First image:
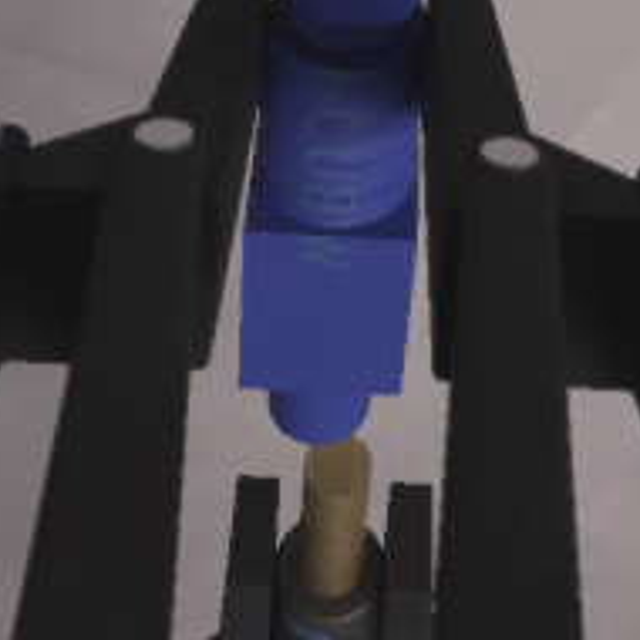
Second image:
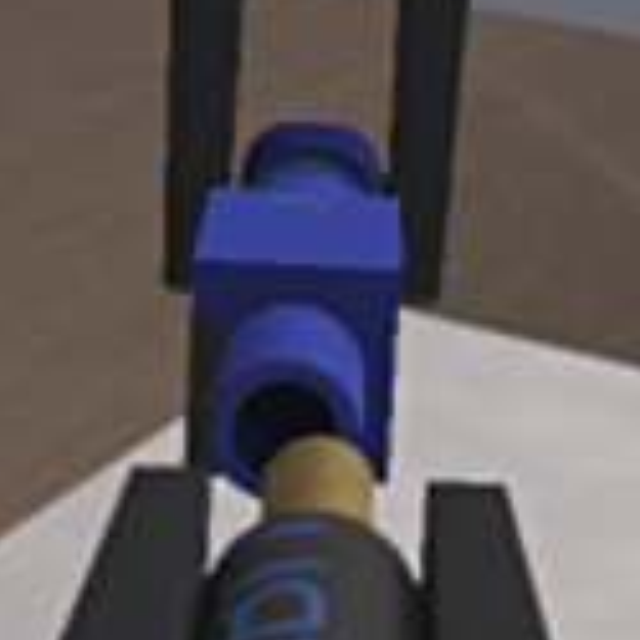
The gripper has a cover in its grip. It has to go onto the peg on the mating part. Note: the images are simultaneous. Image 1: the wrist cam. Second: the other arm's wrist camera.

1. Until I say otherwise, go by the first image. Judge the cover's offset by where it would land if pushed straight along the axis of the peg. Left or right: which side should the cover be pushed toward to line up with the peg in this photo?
right
